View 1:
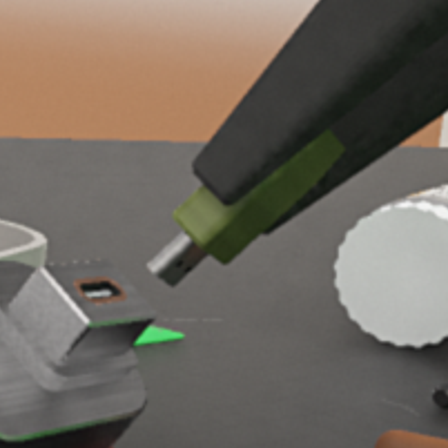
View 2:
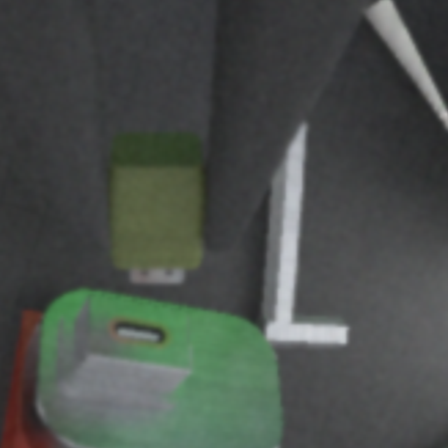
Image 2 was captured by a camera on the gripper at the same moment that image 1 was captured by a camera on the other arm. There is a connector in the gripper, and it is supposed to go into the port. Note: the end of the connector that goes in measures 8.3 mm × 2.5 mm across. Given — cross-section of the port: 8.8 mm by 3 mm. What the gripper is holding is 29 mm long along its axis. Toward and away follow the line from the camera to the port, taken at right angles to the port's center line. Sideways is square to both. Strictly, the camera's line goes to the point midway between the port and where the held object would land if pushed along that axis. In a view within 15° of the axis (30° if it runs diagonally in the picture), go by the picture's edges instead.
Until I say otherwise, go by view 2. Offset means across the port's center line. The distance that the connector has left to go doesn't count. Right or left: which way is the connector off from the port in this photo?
It's off to the left.
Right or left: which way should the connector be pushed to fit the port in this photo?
It should be pushed to the right.
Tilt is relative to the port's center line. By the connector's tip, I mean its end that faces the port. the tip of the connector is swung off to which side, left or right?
right
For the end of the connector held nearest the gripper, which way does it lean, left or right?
left
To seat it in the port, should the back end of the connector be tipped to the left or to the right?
right
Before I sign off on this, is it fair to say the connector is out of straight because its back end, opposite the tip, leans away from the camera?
No
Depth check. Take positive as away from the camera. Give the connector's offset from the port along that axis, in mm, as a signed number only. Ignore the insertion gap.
+4.6
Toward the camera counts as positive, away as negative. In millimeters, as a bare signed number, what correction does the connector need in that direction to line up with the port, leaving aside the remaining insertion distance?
4.6
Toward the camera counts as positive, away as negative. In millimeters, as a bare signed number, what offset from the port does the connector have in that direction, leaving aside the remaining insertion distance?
-4.6
